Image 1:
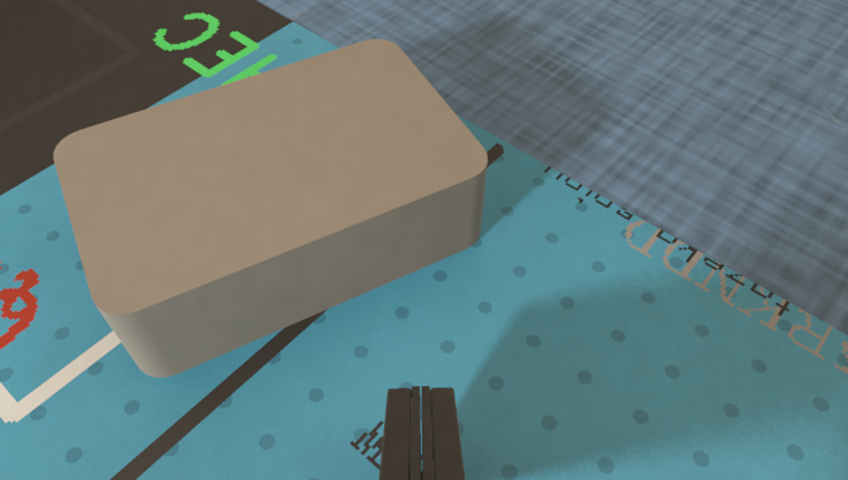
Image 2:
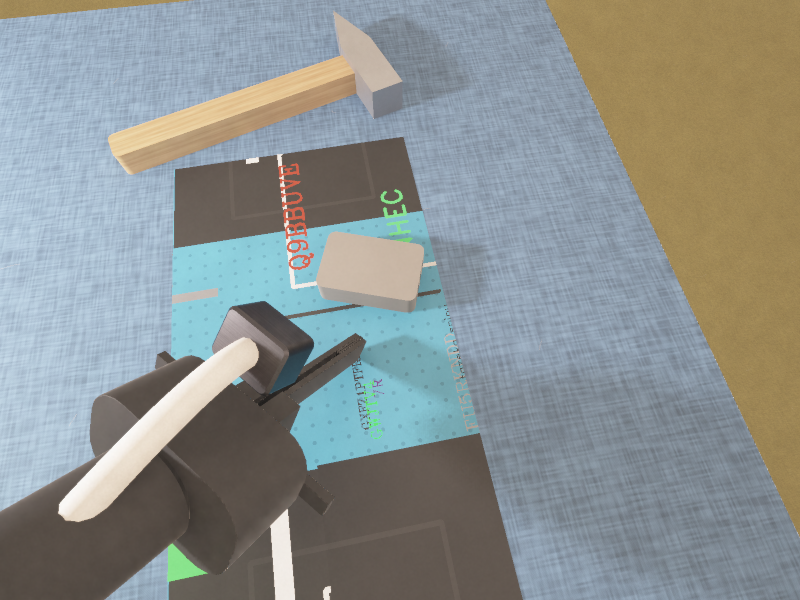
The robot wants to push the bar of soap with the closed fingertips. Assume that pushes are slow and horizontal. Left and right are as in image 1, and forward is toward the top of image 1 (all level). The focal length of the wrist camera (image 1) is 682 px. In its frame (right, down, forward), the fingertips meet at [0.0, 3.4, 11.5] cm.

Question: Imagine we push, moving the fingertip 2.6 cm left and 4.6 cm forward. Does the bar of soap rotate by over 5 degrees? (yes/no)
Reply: no

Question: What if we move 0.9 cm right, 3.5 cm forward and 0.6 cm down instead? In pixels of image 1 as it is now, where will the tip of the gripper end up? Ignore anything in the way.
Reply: [463, 292]
